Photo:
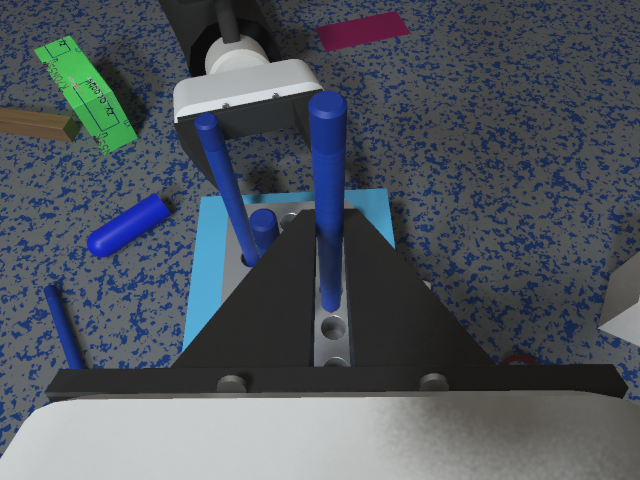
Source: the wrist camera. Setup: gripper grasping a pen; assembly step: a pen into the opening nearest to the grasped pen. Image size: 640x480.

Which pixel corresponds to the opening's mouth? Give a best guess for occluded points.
[333, 327]

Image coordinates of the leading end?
[331, 312]

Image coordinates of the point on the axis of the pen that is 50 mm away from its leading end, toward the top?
[330, 262]

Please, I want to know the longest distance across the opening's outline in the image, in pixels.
25 px

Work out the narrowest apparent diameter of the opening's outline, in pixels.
24 px

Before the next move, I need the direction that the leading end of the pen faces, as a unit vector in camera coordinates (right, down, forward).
[0.03, 0.50, 0.86]

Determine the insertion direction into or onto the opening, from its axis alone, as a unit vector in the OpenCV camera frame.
[0.03, 0.50, 0.86]

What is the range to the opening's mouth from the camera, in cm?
22.9 cm

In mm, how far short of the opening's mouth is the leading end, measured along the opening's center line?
24.2 mm

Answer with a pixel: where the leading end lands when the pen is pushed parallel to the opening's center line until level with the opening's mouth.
[331, 329]

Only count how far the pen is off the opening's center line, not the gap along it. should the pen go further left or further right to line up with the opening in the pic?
further right

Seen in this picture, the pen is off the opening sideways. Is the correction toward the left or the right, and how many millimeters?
Toward the right, 1.0 mm

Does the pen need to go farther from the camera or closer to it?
Farther from the camera, by 1.1 mm.

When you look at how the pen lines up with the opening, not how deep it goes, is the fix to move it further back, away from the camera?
Yes
